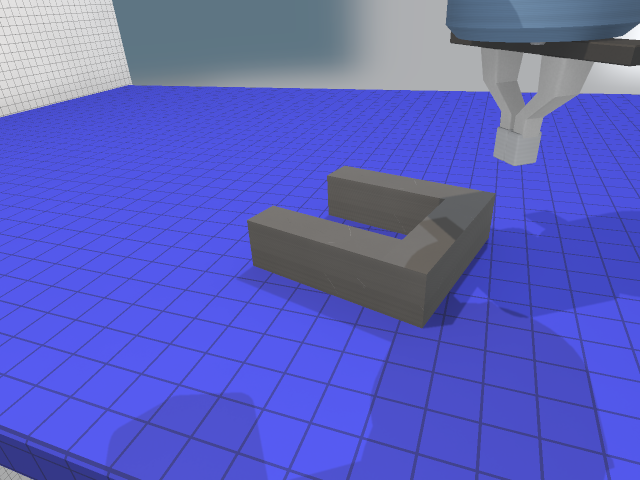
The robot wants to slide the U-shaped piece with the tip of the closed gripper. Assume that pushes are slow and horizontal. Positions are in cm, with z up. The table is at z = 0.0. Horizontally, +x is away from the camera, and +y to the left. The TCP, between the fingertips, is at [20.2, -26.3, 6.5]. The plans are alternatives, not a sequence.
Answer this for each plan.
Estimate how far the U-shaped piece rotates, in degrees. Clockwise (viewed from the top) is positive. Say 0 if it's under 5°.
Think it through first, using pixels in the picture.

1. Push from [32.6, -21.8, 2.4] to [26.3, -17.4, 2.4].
Center of mass: [388, 232]
Path: [382, 161] to [325, 196]
Looking along the push, its line passes 4.9 cm right of the center of mass.
Pushing on the right turns it counterclockwise.
Answer: -28

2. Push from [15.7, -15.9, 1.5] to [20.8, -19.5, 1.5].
Center of mass: [388, 232]
Path: [294, 314] to [366, 251]
The line of the push goes through the center of mass.
That leaves almost no lever to turn it.
Answer: 0

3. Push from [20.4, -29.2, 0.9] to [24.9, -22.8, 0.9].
Center of mass: [388, 232]
Path: [550, 258] to [413, 225]
Looking along the push, its line passes 2.7 cm right of the center of mass.
Pushing on the right turns it counterclockwise.
Answer: -30

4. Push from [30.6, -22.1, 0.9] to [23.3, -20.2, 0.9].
Center of mass: [388, 232]
Path: [389, 189] to [374, 238]
Looking along the push, its line passes 0.8 cm right of the center of mass.
Pushing on the right turns it counterclockwise.
Answer: -8

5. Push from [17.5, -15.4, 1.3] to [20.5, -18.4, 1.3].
Center of mass: [388, 232]
Path: [287, 293] to [346, 258]
Looking along the push, its line passes 0.1 cm left of the center of mass.
That leaves almost no lever to turn it.
Answer: 0
